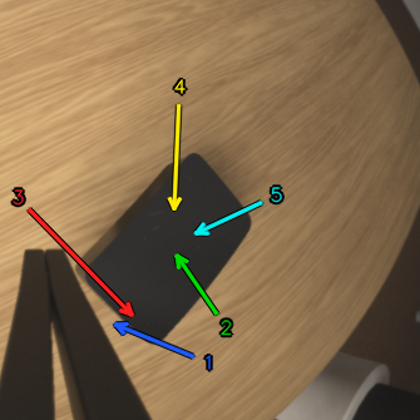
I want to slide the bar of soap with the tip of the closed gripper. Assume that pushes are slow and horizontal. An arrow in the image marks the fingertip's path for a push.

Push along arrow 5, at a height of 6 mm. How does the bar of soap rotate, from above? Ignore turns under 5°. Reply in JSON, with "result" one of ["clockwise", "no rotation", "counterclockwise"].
{"result": "no rotation"}
